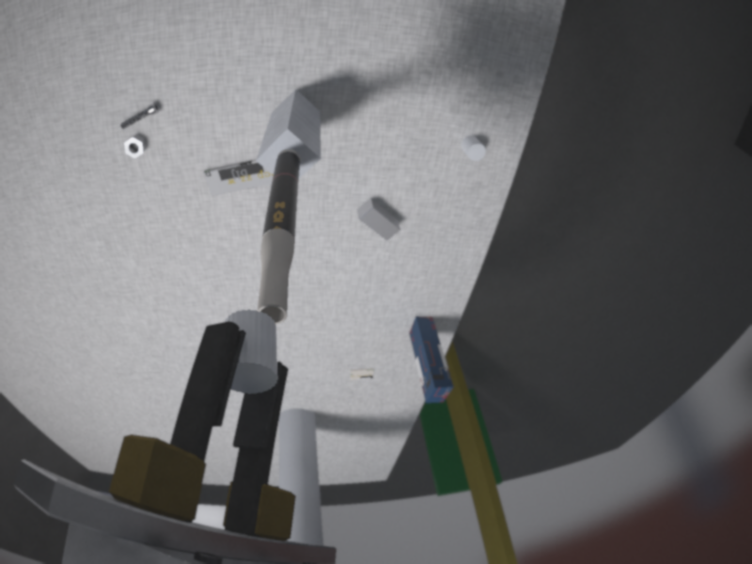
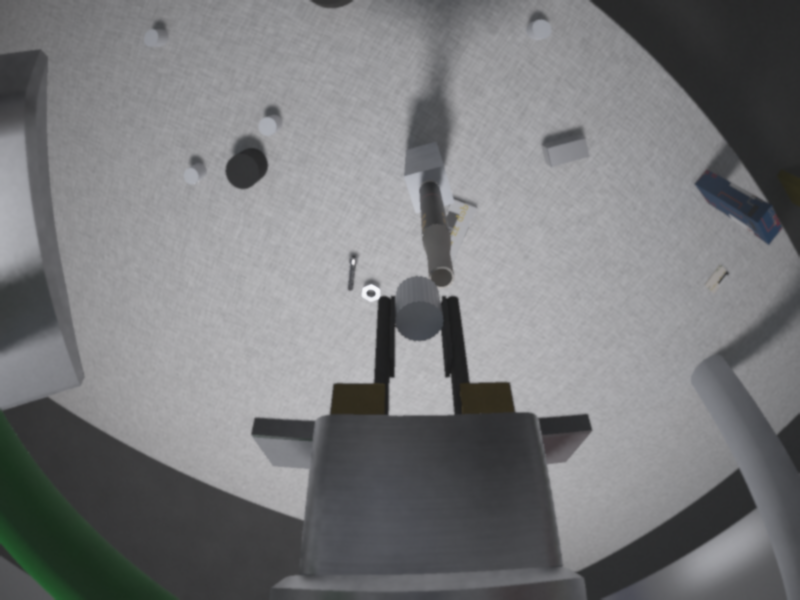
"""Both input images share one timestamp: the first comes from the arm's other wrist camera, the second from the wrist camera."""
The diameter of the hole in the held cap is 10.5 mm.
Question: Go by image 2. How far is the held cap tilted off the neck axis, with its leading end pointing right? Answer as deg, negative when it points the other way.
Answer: -2

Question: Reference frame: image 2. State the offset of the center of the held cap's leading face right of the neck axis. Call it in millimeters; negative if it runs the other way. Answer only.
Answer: -9.5

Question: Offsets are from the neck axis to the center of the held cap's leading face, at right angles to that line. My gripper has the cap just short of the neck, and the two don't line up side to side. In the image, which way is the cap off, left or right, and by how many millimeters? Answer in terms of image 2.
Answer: Left, 9.5 mm
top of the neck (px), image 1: [271, 315]
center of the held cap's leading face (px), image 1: [249, 327]
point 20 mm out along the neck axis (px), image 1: [269, 366]
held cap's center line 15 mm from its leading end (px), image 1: [248, 371]
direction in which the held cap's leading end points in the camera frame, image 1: [-0.18, -0.69, 0.70]
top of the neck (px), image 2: [441, 277]
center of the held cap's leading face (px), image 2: [417, 295]
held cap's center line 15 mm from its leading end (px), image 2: [419, 317]
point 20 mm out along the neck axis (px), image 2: [445, 306]
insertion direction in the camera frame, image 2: [0.03, -0.53, 0.85]
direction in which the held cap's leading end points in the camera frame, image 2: [0.00, -0.50, 0.87]
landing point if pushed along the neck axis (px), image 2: [417, 279]
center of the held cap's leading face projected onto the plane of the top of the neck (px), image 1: [253, 298]

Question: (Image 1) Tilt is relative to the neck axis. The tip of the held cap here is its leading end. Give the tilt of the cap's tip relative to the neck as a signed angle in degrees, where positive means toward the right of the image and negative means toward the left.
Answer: -3°

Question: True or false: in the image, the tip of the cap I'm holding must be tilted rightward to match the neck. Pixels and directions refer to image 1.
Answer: True

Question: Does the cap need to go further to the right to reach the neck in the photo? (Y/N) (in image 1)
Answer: Y

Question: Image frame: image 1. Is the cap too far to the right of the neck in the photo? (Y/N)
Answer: N
